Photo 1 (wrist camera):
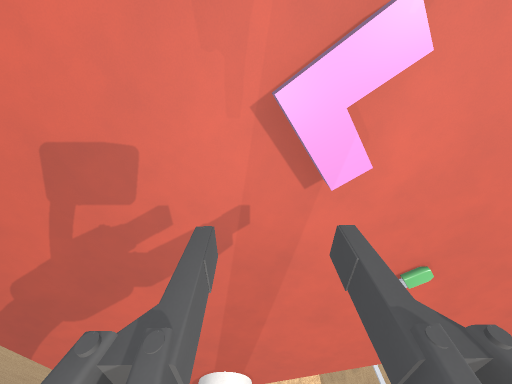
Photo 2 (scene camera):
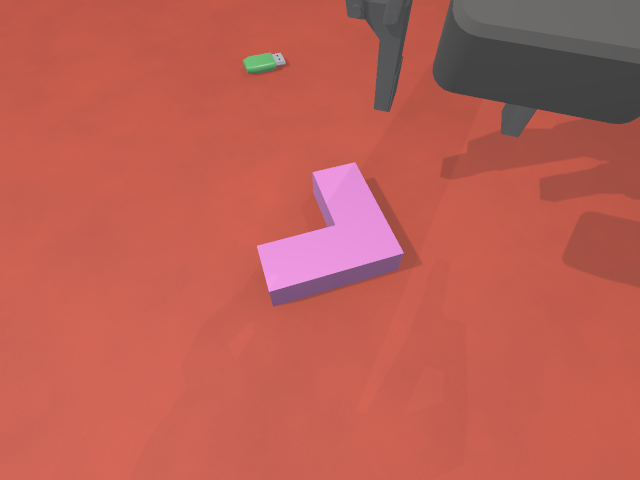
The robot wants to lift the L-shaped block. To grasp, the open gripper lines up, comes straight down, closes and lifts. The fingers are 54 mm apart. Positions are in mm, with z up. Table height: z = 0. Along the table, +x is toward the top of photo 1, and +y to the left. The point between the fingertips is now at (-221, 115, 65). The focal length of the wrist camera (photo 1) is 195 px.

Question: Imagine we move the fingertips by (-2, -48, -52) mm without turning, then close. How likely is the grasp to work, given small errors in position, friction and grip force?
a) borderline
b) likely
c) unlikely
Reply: c

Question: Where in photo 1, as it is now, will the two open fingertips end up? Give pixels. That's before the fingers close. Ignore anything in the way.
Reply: (297, 191) and (373, 190)

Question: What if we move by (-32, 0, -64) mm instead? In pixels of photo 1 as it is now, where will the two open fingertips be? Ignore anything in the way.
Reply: (232, 215) and (297, 214)

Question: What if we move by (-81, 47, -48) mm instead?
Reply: (180, 272) and (241, 271)
